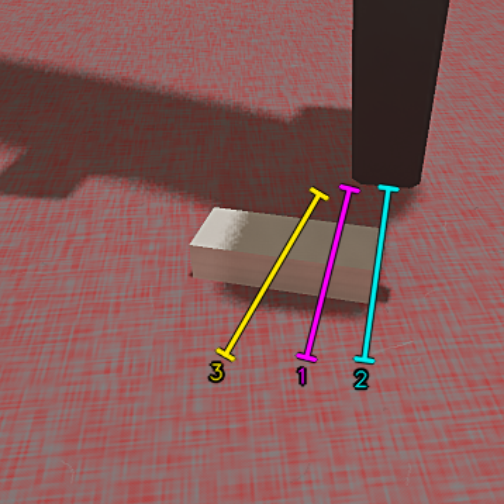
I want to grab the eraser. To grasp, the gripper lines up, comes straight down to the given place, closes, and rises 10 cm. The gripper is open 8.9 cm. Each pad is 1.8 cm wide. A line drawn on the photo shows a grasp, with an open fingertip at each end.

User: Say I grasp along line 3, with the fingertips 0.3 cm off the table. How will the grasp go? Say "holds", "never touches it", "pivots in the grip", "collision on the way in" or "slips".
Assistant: holds
